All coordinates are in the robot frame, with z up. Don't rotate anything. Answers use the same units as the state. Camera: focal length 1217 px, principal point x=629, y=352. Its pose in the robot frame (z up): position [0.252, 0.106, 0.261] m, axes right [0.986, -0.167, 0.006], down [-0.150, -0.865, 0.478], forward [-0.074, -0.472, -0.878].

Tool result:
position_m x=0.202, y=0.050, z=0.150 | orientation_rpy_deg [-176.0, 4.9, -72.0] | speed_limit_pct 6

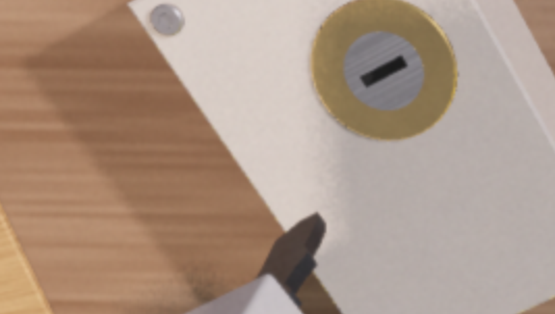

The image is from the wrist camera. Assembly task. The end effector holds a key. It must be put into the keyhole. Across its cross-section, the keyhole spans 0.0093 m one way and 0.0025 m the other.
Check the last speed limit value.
6%
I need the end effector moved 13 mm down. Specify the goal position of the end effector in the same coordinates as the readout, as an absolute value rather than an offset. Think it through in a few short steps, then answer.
Now at x=0.202, y=0.050, z=0.150
Move by x=0.000, y=0.000, z=-0.013
x: 0.202 + 0.000 = 0.202
y: 0.050 + 0.000 = 0.050
z: 0.150 - 0.013 = 0.137
Answer: x=0.202, y=0.050, z=0.137
